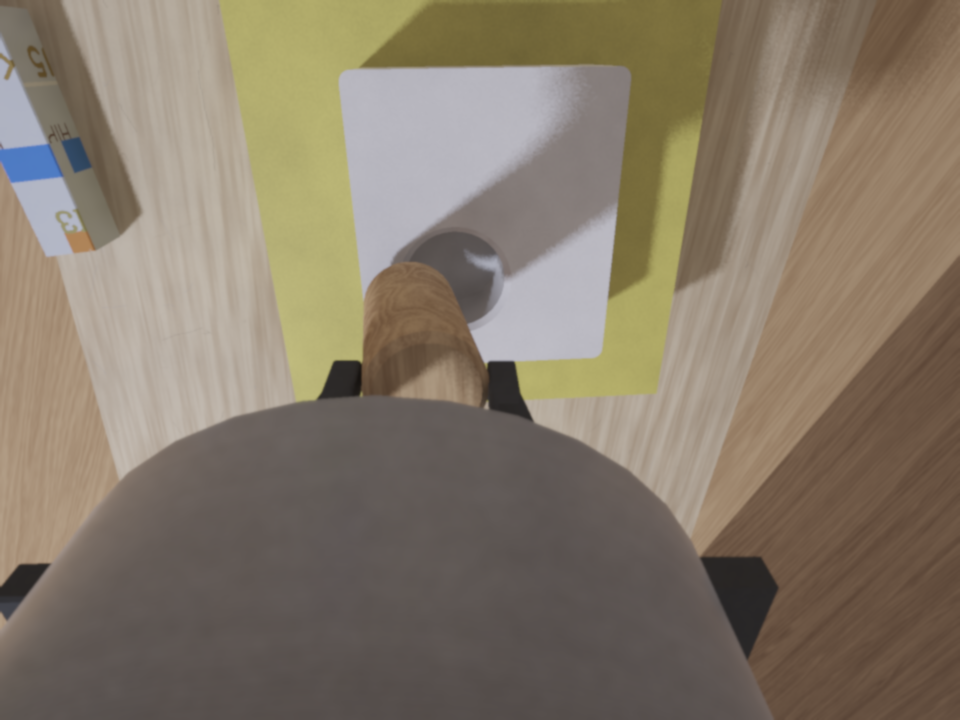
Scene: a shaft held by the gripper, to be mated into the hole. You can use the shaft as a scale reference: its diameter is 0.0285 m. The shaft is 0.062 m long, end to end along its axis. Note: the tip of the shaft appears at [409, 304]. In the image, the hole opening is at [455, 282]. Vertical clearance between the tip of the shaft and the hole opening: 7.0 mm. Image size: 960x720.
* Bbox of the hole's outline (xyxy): [405, 233, 504, 327]
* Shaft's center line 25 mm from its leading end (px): [415, 333]
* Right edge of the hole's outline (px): [505, 282]
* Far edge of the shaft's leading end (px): [410, 339]
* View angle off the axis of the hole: 20.5°
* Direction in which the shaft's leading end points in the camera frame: [-0.17, -0.41, 0.89]
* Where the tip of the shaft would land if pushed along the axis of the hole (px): [409, 296]
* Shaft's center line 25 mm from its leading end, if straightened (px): [406, 338]
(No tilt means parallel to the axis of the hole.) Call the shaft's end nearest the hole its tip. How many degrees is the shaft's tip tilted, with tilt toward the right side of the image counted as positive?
-5.5°
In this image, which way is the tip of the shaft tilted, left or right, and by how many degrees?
Left, 5.5 degrees
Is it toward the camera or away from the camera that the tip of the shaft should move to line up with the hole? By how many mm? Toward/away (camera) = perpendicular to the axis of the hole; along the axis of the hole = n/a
Toward, 4.5 mm
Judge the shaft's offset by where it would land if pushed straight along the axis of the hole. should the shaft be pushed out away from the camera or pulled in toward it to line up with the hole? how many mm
pulled in toward the camera, 4.5 mm
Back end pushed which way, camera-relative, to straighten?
Away from the camera.
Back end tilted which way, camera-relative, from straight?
Toward the camera.
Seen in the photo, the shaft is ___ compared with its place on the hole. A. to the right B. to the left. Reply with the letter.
B
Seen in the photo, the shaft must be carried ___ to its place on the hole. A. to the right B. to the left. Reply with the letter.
A
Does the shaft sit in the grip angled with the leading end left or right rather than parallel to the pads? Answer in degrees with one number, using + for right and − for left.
-8.2
